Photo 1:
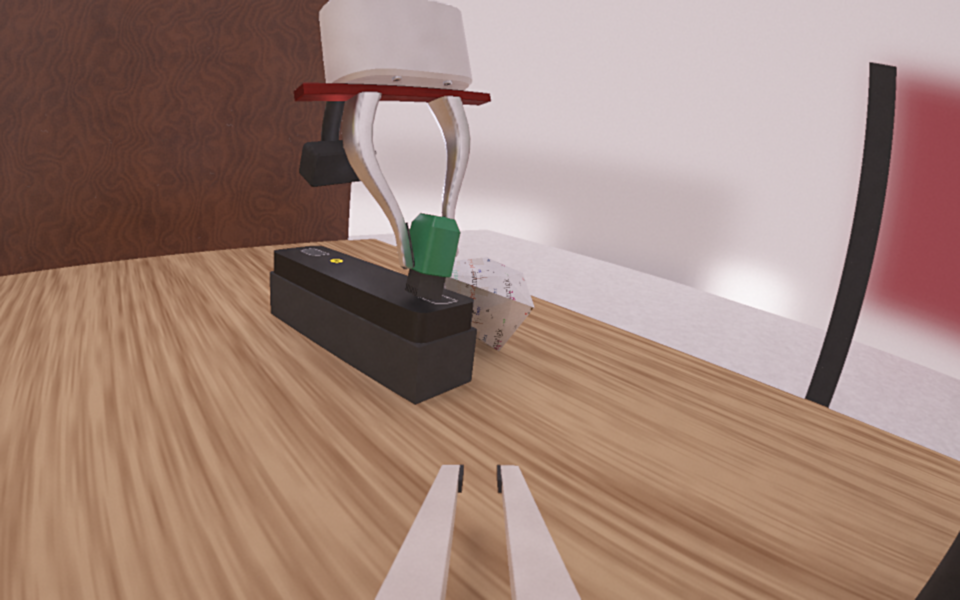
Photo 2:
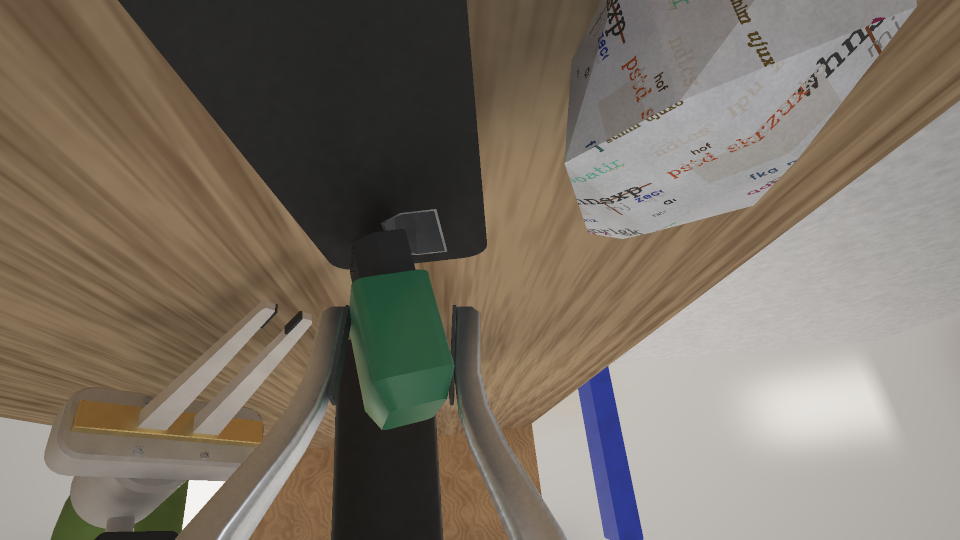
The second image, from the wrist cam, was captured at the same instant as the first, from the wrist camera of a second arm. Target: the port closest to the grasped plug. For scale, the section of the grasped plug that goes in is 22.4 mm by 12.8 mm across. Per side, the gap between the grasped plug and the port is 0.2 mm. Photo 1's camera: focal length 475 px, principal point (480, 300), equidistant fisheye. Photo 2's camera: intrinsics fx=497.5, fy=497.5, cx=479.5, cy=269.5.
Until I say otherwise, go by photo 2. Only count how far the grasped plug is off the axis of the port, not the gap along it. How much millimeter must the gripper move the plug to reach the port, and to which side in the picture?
10 mm to the right
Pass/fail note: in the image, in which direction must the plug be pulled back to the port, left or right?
Right
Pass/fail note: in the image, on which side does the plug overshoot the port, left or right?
Left
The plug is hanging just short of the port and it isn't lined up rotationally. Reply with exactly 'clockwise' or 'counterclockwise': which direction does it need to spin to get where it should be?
counterclockwise
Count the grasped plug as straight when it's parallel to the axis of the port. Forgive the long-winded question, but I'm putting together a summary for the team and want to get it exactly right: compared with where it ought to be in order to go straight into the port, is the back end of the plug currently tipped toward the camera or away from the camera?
Toward
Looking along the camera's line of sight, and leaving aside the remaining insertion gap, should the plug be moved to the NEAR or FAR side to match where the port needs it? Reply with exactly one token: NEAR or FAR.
NEAR
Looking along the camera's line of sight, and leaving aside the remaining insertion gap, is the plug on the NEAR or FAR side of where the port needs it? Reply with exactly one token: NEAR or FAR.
FAR
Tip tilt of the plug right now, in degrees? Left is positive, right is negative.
+10°
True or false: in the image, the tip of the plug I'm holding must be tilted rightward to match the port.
True
